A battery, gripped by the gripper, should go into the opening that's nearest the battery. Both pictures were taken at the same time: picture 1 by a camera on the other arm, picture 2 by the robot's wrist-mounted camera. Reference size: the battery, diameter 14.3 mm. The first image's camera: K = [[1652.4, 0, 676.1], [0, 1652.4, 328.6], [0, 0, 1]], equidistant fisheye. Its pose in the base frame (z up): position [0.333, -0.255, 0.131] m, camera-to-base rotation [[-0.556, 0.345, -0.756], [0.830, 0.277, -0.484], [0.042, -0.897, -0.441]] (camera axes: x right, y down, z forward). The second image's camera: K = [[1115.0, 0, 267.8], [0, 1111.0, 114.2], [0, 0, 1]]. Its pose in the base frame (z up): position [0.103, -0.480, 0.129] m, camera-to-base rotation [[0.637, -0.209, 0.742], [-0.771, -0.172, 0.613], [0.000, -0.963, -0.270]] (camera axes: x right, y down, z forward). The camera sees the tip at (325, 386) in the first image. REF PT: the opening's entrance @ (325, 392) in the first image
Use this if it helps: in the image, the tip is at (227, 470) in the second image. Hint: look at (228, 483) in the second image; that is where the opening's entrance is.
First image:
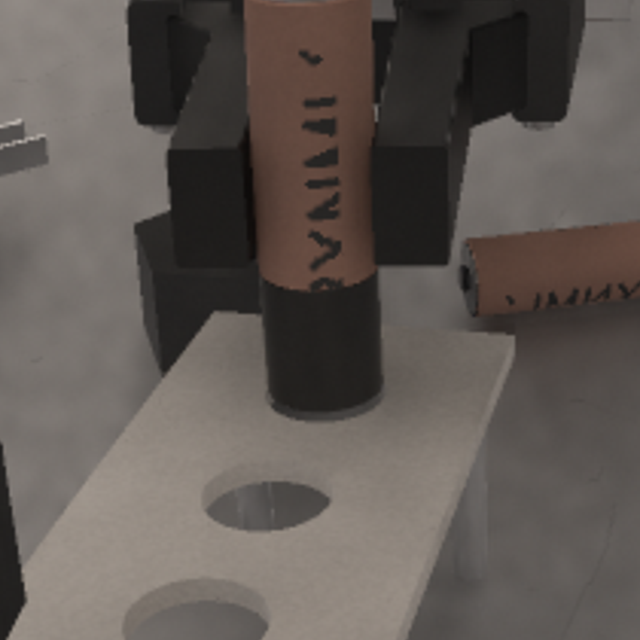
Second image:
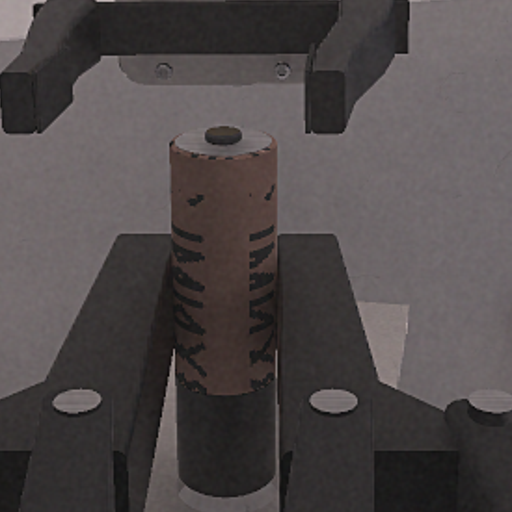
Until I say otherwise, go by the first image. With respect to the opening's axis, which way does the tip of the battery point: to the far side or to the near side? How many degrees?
0°

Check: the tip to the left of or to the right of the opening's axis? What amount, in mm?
0.1 mm right

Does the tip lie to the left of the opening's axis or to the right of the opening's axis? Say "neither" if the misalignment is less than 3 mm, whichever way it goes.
neither

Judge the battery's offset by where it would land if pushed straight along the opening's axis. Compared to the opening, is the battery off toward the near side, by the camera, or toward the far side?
Toward the near side, 1.2 mm.

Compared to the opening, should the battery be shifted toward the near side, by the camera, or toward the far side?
Toward the far side, 1.2 mm.
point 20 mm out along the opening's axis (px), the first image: (317, 242)
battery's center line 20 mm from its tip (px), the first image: (317, 235)
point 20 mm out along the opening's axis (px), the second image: (226, 358)
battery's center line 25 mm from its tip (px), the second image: (225, 312)
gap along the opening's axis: 1.4 mm
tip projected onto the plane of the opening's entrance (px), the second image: (227, 478)
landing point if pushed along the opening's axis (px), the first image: (326, 396)
